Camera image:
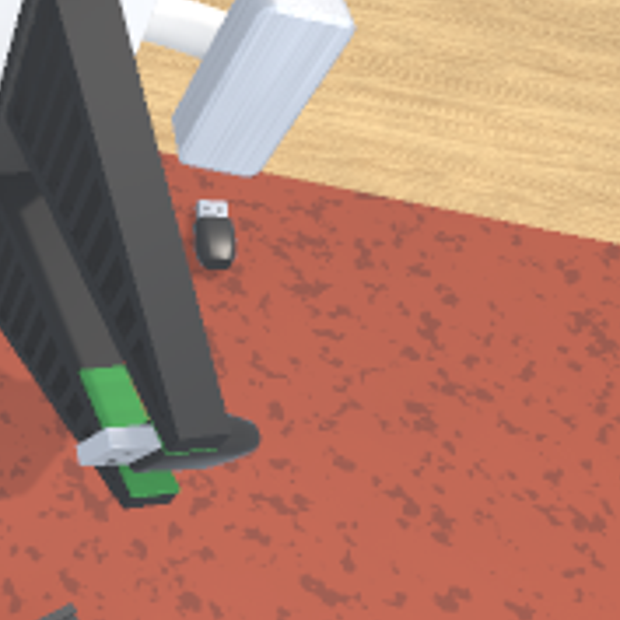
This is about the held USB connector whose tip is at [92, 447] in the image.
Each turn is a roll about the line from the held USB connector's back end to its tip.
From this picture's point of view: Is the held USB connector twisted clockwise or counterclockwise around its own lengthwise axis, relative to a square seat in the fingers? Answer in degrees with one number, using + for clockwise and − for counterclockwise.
+15

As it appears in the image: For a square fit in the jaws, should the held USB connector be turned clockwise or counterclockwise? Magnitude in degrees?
Counterclockwise, 15°

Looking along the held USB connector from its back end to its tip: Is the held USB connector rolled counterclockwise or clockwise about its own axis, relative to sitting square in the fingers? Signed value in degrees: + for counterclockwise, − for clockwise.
+15
